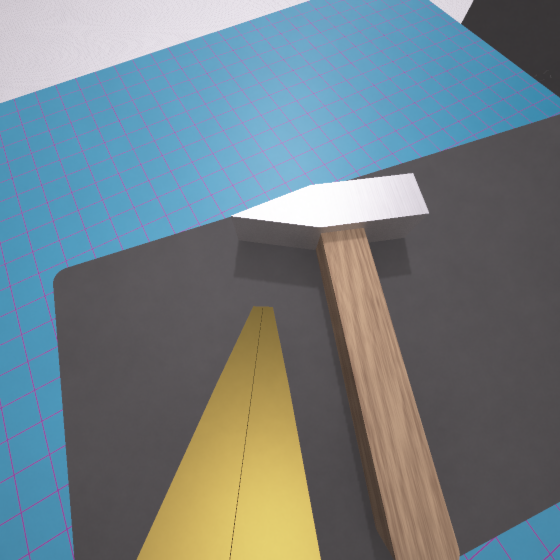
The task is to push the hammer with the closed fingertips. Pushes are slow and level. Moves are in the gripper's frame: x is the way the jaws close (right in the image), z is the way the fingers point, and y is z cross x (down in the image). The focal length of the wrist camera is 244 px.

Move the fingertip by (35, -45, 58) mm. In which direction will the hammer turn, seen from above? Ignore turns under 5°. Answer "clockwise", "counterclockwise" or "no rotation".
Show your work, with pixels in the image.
The push goes from (263, 313) to (320, 210).
In the image, it goes mostly up.
The center of mass is at (342, 226).
The push's line passes left of the center of mass.
Pushing up, left of the center of mass, turns it clockwise.
Answer: clockwise

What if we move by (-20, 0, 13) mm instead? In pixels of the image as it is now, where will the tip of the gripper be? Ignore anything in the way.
(234, 299)
